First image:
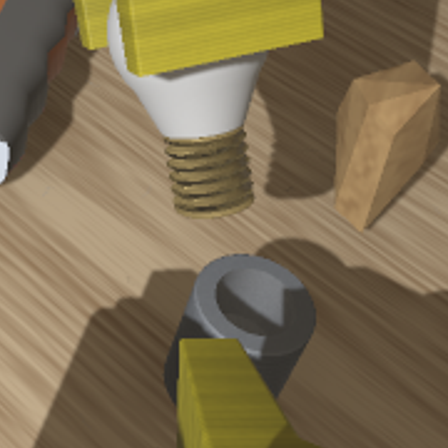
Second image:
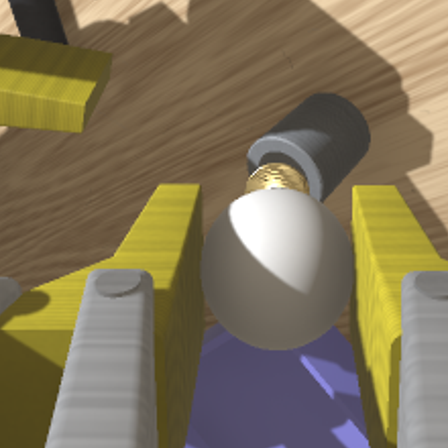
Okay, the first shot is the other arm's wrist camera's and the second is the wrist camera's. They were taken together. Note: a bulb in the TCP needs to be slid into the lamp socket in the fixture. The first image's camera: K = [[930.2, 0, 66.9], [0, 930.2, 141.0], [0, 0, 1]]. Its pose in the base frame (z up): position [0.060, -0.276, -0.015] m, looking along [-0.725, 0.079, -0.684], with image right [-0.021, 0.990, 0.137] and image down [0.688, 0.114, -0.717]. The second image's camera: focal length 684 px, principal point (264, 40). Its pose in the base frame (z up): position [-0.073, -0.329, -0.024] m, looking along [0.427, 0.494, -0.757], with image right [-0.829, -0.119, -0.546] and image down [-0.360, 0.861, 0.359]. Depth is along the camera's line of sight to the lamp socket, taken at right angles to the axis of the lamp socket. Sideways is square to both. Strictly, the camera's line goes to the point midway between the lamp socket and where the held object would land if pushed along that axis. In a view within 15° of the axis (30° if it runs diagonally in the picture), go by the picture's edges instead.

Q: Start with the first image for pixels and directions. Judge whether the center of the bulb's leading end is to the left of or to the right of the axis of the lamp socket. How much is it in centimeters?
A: 1.08 cm left
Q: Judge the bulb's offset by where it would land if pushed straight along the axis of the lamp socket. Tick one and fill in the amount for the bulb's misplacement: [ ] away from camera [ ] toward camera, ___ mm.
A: Away from camera, 1.8 mm
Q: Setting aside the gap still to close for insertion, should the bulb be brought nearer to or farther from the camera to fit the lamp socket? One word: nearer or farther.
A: nearer
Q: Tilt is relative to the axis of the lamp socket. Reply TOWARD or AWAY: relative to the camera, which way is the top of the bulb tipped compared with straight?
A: AWAY
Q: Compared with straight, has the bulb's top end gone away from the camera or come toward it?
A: Away
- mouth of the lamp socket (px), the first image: (255, 301)
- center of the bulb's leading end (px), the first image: (214, 205)
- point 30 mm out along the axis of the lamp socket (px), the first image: (319, 161)
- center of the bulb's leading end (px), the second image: (277, 191)
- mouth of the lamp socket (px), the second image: (283, 177)
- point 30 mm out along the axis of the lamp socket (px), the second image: (193, 264)
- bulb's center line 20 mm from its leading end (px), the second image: (277, 246)
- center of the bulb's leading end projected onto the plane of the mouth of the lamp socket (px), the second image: (313, 155)
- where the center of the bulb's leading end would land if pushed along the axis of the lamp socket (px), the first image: (192, 264)
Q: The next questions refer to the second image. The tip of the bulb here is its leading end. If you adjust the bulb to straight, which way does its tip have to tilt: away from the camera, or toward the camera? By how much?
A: Toward the camera, 30 degrees
